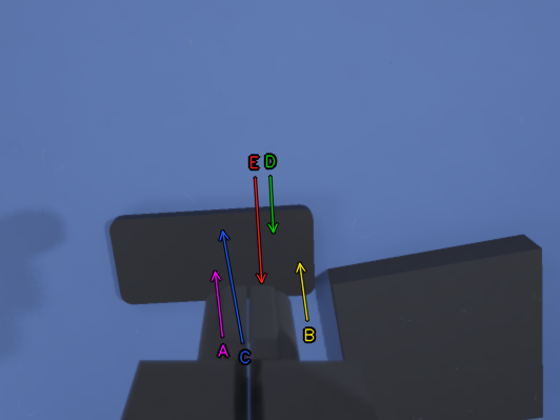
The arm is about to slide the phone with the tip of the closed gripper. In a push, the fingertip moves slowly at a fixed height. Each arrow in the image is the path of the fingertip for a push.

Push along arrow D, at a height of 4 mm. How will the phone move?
It slides, and turns clockwise by about 15° (seen from above).
